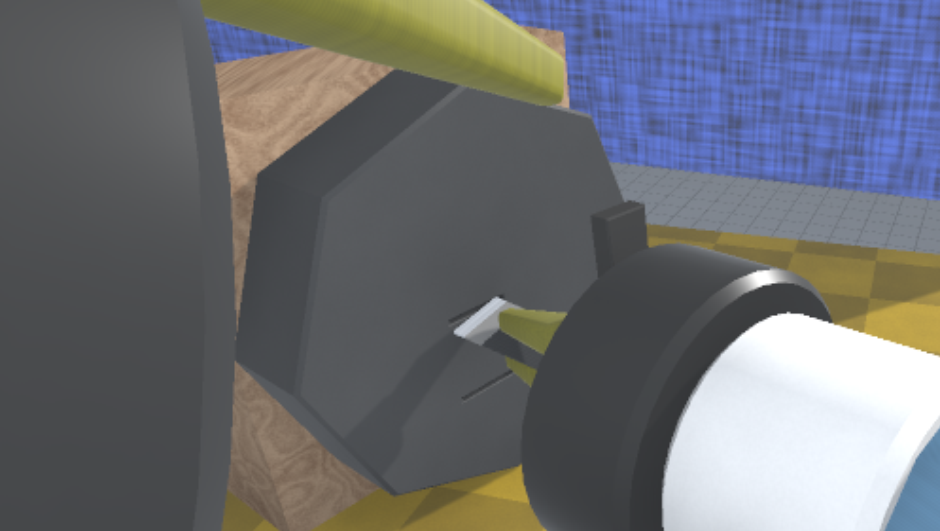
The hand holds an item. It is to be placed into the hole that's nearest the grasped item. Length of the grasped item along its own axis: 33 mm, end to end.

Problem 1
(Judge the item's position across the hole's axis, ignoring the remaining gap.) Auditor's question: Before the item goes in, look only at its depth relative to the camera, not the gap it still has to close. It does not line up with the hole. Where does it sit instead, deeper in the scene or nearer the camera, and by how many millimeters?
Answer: Nearer the camera, 2 mm
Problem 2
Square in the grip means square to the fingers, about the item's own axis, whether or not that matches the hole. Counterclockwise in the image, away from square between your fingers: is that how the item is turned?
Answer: Yes
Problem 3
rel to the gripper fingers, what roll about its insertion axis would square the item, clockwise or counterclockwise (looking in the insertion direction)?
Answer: clockwise
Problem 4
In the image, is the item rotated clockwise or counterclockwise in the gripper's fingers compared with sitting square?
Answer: counterclockwise
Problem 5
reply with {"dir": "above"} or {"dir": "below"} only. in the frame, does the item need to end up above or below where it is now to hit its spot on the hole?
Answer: {"dir": "above"}
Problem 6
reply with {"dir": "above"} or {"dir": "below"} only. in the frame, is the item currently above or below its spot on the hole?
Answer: {"dir": "below"}
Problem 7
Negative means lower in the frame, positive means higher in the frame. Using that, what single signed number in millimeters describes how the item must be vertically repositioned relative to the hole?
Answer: +2 mm
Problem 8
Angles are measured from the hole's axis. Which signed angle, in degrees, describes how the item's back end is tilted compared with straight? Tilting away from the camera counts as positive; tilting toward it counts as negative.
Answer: +16°
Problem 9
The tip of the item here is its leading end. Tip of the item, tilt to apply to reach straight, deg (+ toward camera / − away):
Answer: -16°
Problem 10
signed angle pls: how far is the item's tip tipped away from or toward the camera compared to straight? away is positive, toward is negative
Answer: -16°
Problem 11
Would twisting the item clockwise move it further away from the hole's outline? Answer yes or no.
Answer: No
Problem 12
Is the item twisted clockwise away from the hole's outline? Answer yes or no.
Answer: No
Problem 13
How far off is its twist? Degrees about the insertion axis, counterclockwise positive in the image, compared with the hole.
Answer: +4
